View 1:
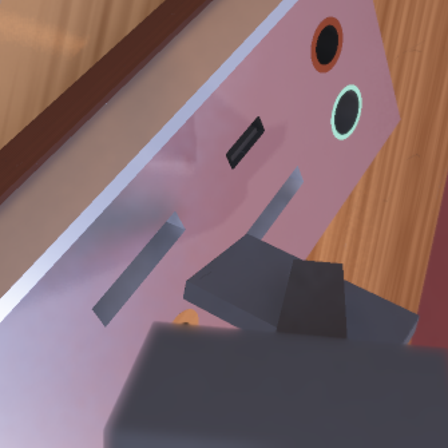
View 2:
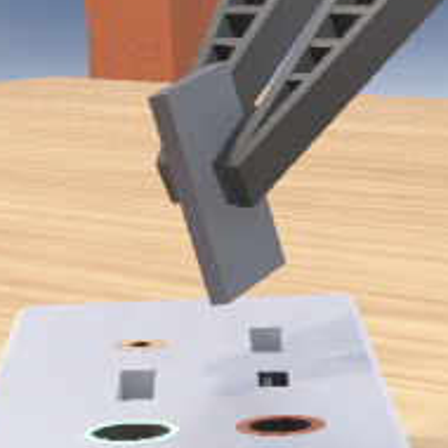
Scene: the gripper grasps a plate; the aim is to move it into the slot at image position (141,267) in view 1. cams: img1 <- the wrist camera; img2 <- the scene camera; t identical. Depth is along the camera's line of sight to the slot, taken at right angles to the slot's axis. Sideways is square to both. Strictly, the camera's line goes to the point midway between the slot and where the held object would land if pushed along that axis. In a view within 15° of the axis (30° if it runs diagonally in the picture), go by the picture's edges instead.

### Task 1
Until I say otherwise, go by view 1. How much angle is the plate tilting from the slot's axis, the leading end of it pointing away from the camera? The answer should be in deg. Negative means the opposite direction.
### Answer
-14
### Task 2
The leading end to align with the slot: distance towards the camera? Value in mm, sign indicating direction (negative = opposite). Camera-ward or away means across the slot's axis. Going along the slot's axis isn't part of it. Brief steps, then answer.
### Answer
View 1: leading end at (216, 263), slot at (141, 267)
View 2: leading end at (249, 284), slot at (266, 339)
Let g be the gap along the axis, d the offset away from view 1's camera, and s the offset downward in view 1
s ≈ -6.2 mm
In view 1 it looks 12.4 mm out along the axis: 0.77 g + 0.64 d + 0.02 s = 12.4
In view 2 it looks -2.7 mm across the axis (right is positive): -0.92 d - 0.4 s = -2.7
Solving: g = 11.6 mm, d = 5.6 mm
Answer: 5.6
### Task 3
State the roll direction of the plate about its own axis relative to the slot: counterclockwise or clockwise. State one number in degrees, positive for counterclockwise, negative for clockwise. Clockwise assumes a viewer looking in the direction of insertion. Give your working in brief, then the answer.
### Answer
Across its leading end, its midline runs from (214, 272) to (218, 255)
Matched to the slot, that would run from (217, 268) to (215, 258)
So it's rolled about 31° clockwise
Answer: -31
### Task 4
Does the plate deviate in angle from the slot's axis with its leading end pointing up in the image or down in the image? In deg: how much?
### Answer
2° up
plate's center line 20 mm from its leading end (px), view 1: (307, 309)
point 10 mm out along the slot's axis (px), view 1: (179, 284)
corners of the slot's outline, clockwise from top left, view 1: (175, 210), (185, 229), (105, 327), (91, 309)
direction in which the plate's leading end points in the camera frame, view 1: [-0.88, -0.32, 0.35]
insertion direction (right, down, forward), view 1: [-0.82, -0.18, 0.55]
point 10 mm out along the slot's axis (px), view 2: (264, 285)
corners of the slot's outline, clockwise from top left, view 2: (248, 328), (281, 326), (286, 351), (251, 353)
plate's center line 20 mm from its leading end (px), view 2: (217, 177)
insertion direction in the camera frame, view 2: [0.02, 0.96, 0.27]
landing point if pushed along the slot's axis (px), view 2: (252, 348)
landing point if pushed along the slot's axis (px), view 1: (172, 244)
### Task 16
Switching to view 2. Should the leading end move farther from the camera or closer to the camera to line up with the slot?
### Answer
farther
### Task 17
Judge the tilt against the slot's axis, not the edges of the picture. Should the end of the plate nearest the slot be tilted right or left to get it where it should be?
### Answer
left
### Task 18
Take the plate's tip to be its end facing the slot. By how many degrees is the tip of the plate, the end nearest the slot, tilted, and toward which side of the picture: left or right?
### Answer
14° to the right
